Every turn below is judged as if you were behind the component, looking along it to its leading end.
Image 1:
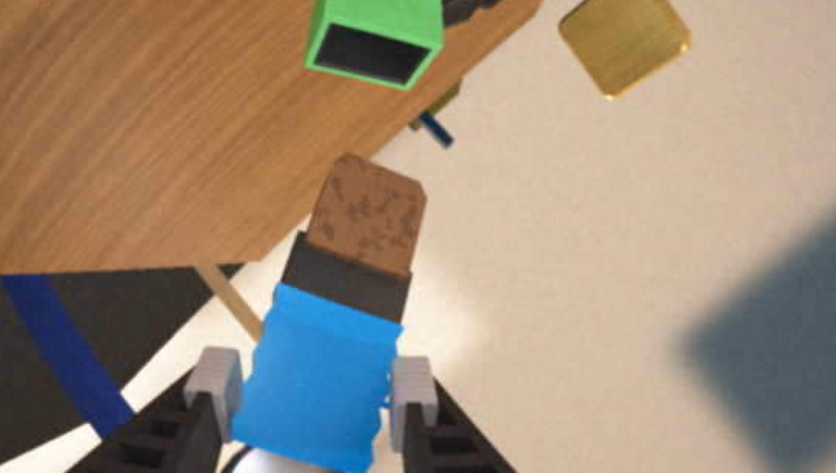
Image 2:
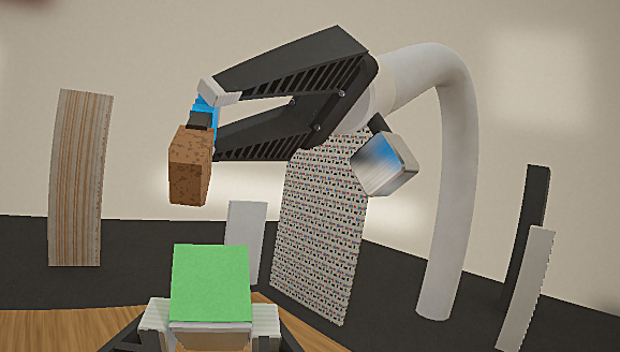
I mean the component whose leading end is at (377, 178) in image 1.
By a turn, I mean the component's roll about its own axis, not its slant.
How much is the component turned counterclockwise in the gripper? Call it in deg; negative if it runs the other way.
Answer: -16

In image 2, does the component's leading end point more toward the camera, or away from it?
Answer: Toward
